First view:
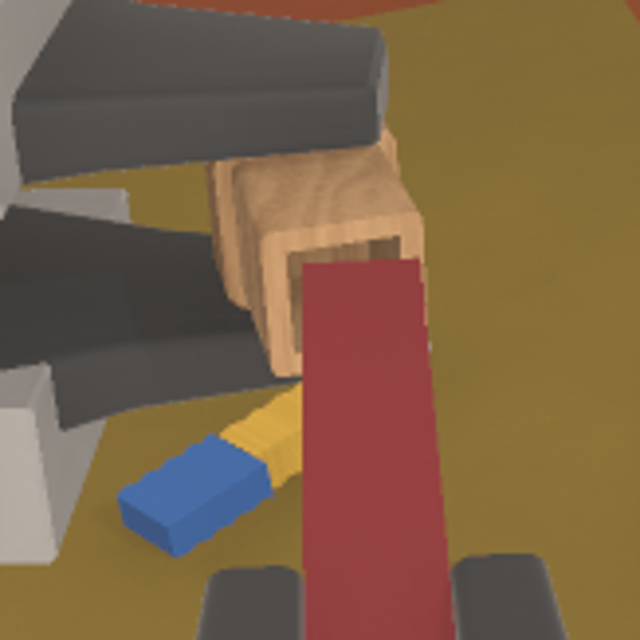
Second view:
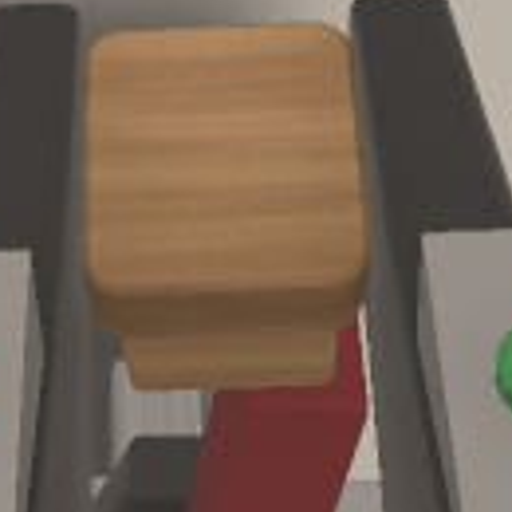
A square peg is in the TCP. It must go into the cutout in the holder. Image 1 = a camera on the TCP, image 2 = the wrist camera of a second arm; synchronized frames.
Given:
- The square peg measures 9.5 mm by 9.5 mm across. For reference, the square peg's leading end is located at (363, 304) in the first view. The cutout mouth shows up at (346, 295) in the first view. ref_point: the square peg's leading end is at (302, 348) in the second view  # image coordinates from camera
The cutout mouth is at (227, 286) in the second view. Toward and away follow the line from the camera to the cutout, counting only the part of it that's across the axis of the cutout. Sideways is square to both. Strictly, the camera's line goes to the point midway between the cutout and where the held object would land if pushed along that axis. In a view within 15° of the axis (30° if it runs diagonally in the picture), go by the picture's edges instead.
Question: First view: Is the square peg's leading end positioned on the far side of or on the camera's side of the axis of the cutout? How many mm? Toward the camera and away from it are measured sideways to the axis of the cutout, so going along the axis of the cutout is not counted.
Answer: 5.5 mm to the camera's side
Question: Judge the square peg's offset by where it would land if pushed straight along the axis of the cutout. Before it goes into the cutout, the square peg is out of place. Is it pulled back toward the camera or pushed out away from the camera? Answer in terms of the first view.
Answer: Pulled back
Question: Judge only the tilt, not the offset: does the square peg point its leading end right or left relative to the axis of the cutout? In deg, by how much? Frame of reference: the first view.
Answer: 14° right
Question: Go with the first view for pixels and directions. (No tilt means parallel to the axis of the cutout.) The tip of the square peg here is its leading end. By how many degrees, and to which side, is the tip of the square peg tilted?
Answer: 14° to the right
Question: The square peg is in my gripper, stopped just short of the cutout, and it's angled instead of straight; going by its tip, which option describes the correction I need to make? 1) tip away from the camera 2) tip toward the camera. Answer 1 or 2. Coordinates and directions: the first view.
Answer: 1
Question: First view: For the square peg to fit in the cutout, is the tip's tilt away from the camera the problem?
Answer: No
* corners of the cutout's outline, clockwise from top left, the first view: (285, 253), (399, 235), (405, 336), (294, 354)
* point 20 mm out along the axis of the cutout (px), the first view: (401, 412)
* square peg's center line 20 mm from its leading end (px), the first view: (371, 470)
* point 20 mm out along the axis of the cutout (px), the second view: (231, 374)
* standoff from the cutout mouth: 11.7 mm
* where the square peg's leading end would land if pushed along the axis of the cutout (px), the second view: (305, 294)
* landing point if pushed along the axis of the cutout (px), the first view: (333, 241)
